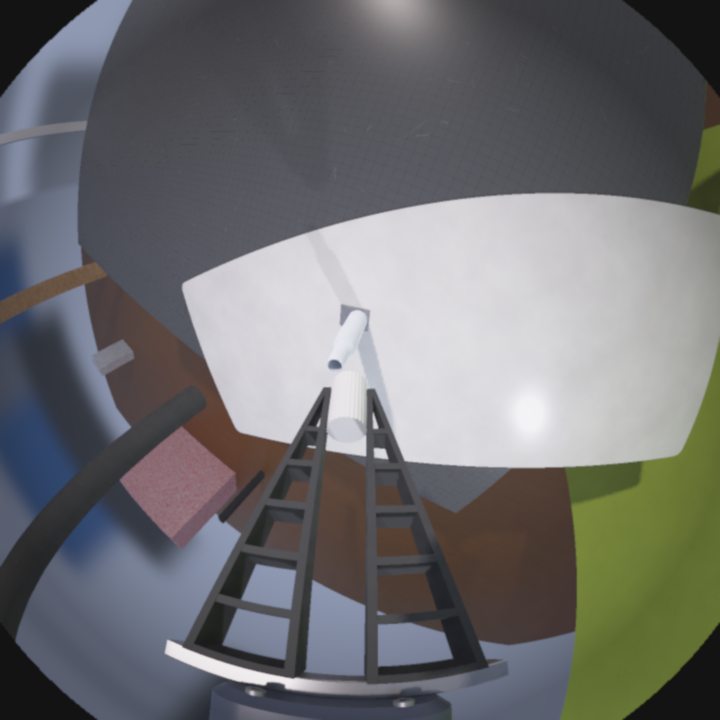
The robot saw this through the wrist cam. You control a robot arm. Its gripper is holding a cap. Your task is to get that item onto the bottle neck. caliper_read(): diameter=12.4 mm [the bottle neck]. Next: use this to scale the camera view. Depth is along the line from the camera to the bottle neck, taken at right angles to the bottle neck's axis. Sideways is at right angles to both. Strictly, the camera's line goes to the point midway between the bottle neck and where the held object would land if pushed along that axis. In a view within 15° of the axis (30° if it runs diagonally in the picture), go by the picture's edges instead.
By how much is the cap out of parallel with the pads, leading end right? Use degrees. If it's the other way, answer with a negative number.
0

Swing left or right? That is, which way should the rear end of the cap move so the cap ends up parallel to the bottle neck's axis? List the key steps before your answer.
Leading end at [349, 384]
30 mm back along its center line: [346, 427]
If it were straight, that would be at [336, 422]
The difference has a component of 11.9 px right
At about 2.3 px/mm, that's 11.9 / 2.3 = 5.2 mm
Its rear end leans asin(5.2 / 30) = 10° that way, so its leading end points left
Answer: Left

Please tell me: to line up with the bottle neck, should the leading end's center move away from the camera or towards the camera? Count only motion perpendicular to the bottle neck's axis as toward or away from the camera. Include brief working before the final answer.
Leading end at [349, 384], bottle neck at [334, 366]
Gap along the axis ≈ 38.6 mm
Pushed straight on, it lands at [361, 351]
Its miss has a component of 24.2 px towards the camera
Scale that way ≈ 1.32 px/mm
Offset = 24.2 / 1.32 = 18.3 mm
Answer: Away

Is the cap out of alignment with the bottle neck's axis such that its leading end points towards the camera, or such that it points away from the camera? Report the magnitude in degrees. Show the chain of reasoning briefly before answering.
Leading end at [349, 384]
30 mm back along its center line: [346, 427]
If it were straight, that would be at [336, 422]
The difference has a component of 2.0 px away from the camera
At about 1.65 px/mm, that's 2.0 / 1.65 = 1.2 mm
Its rear end leans asin(1.2 / 30) = 2° that way, so its leading end points towards the camera
Answer: Towards, 2 degrees
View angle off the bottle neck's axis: 33 degrees
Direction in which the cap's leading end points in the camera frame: [0.02, -0.56, 0.83]
